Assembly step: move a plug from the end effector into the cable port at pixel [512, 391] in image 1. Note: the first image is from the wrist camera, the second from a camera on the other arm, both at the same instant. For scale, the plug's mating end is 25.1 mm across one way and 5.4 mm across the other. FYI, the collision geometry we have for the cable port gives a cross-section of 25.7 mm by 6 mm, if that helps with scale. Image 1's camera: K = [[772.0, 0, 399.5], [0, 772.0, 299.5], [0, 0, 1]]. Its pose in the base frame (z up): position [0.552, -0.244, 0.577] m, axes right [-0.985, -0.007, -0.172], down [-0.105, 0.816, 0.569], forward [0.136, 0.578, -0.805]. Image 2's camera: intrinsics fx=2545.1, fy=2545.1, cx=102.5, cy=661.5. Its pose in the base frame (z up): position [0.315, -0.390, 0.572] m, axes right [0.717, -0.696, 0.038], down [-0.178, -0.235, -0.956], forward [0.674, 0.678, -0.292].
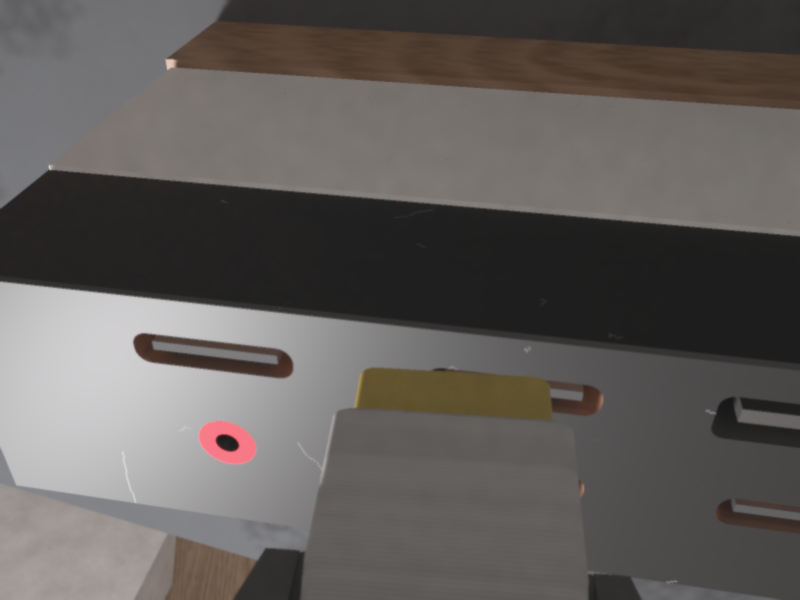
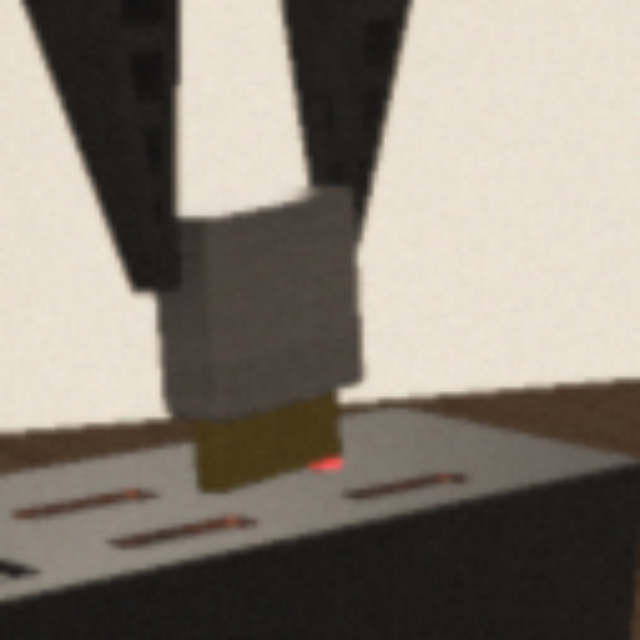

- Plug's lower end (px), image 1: [454, 384]
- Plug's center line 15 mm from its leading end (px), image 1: [449, 477]
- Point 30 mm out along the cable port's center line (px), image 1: [497, 566]
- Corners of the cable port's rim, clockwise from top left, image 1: [425, 365], [605, 387], [599, 417], [424, 396]
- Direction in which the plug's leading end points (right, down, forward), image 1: [0.09, -0.65, 0.76]
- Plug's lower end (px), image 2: [271, 473]
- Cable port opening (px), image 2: [185, 532]
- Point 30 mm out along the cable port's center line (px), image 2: [196, 303]
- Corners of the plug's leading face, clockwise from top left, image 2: [189, 491], [318, 452], [349, 455], [220, 495]
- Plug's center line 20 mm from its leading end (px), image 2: [260, 320]
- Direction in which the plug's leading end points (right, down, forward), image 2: [0.08, 0.96, 0.28]
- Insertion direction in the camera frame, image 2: [-0.04, 0.96, 0.29]
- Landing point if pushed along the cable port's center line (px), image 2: [267, 535]
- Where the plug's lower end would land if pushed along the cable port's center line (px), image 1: [460, 346]
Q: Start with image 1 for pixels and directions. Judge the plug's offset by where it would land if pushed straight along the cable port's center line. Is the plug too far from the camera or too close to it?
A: Too close to the camera, by 7.1 mm.
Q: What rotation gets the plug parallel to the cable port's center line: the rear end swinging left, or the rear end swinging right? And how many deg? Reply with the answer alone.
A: 5 degrees left
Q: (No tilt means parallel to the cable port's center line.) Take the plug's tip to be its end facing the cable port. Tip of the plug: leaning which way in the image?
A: Left
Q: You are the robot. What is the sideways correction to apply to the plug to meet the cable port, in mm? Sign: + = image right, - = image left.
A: +8.1 mm
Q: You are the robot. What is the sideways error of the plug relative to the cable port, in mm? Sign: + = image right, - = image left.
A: -8.1 mm
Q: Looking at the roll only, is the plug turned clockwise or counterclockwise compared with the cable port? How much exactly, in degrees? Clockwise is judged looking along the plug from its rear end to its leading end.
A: 0 degrees
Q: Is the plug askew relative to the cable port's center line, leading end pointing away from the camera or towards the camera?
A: Towards
